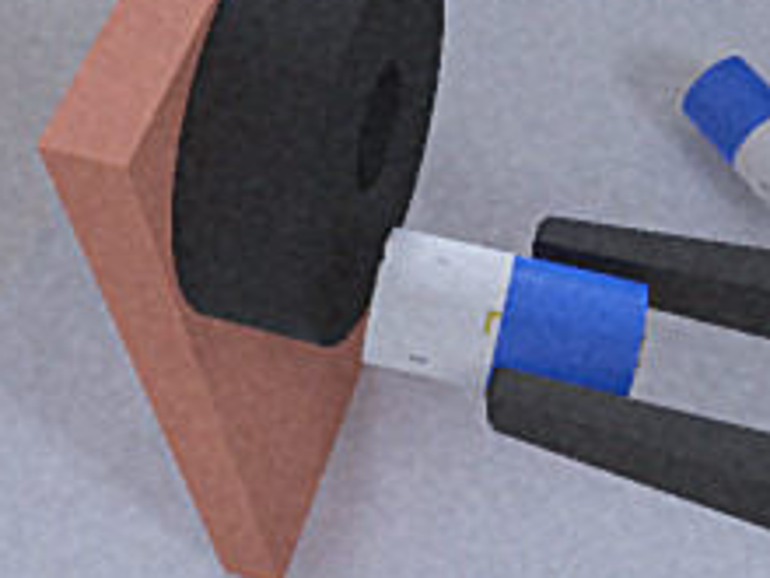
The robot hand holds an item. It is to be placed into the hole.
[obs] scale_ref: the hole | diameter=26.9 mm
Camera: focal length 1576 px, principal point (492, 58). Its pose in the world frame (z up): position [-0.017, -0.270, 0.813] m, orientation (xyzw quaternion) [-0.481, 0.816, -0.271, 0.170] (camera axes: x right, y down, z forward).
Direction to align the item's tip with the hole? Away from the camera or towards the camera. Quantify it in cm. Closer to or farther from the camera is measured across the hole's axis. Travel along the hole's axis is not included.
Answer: Hard to tell from this view: probably between 0.30 cm away and 1.50 cm away. I'd look again from closer, or from another side.

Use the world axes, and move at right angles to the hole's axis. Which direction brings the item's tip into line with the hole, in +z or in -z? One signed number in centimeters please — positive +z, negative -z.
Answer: 1.12

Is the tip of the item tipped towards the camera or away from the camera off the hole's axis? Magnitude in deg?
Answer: towards, 9°

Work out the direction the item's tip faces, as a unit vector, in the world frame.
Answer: [0.63, 0.76, 0.13]

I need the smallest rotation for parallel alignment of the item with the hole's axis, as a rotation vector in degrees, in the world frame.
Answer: [-5, 5, -5]

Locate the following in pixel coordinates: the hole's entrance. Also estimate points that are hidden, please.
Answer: (379, 127)

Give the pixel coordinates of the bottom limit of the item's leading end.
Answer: (361, 361)

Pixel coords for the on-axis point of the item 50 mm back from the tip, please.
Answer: (633, 352)

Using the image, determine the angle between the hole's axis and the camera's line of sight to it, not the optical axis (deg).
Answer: 76°

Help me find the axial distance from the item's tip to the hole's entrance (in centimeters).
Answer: 0.87 cm

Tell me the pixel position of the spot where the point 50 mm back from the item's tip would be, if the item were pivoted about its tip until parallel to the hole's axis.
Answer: (633, 358)

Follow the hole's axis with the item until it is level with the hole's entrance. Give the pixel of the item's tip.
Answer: (334, 282)
